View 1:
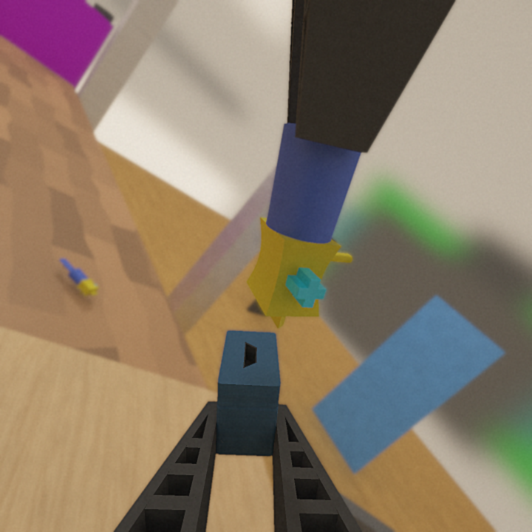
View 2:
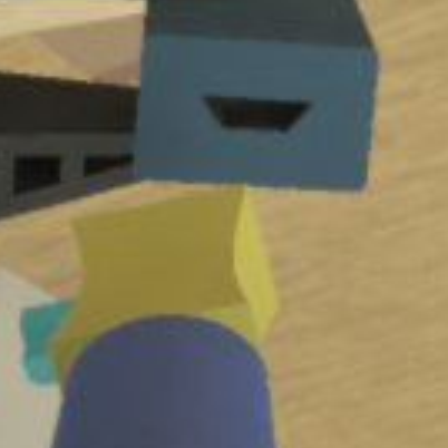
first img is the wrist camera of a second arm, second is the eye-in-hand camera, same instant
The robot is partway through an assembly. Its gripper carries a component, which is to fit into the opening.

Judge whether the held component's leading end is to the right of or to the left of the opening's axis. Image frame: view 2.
Left

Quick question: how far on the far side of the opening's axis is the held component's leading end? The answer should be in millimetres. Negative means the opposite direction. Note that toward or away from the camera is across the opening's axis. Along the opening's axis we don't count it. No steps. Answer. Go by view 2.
4.0

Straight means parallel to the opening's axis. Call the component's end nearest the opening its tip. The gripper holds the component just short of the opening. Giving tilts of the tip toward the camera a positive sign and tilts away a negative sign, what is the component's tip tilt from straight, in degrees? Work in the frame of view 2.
+8°

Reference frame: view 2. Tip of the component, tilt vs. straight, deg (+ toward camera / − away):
8°

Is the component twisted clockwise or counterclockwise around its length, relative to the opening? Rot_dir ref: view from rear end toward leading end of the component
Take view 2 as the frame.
Counterclockwise

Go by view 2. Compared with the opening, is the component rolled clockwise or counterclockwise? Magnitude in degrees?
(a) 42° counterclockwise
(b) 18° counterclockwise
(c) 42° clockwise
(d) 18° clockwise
b
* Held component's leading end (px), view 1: (275, 319)
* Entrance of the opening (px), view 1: (250, 354)
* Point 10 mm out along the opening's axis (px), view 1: (252, 321)
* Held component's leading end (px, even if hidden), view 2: (178, 227)
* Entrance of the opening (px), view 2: (256, 114)
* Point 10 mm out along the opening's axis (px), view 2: (261, 154)
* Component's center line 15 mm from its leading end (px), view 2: (170, 335)
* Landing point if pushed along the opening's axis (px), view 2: (178, 158)
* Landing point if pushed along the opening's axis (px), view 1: (269, 373)
